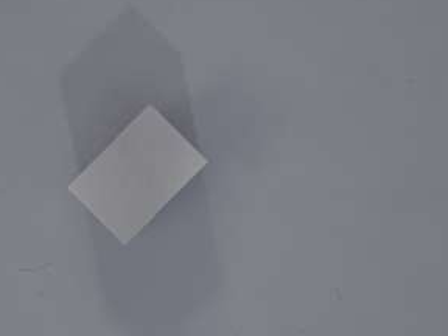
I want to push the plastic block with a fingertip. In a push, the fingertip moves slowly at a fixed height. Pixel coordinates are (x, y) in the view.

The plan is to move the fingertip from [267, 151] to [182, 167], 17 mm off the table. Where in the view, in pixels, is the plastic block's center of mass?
[139, 175]

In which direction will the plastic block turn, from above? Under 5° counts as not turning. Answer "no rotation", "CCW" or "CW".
no rotation
